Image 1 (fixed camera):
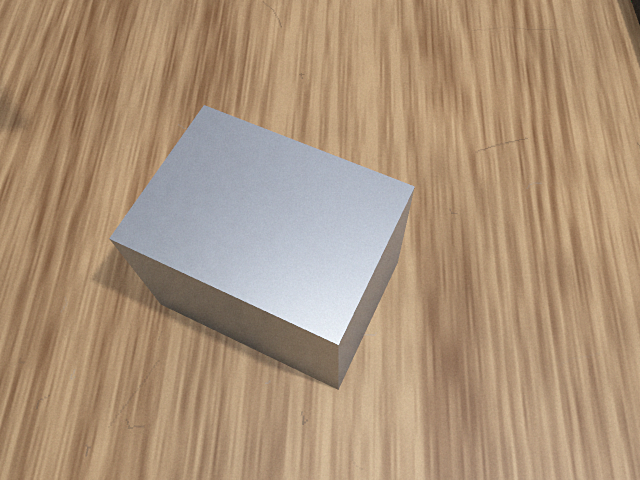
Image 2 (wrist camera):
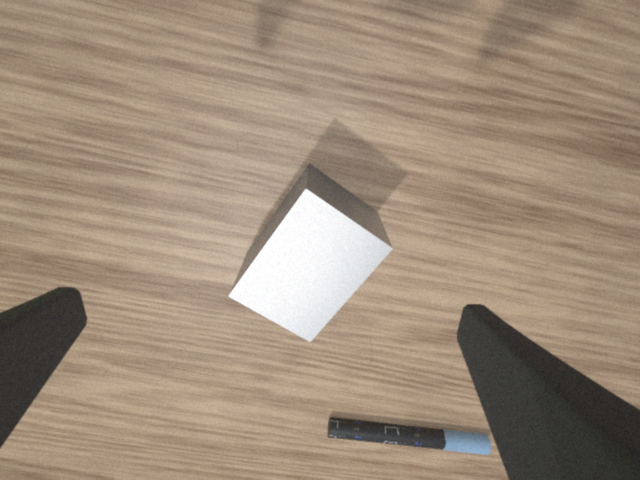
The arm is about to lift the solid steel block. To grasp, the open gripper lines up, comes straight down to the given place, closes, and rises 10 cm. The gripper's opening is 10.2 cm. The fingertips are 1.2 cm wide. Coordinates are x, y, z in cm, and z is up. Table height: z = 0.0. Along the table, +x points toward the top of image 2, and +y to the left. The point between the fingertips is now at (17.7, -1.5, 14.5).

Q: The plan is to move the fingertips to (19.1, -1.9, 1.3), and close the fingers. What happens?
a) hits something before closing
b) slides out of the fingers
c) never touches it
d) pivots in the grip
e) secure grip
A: b

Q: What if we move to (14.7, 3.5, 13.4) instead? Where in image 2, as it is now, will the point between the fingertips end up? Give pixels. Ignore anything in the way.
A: (131, 367)

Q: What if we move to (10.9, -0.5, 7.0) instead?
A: (277, 335)

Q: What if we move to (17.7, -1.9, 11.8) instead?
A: (292, 265)

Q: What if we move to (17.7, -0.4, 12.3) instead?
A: (245, 272)

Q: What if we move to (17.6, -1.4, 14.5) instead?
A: (268, 316)

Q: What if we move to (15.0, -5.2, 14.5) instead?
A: (398, 388)

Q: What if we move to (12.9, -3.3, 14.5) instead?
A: (335, 435)
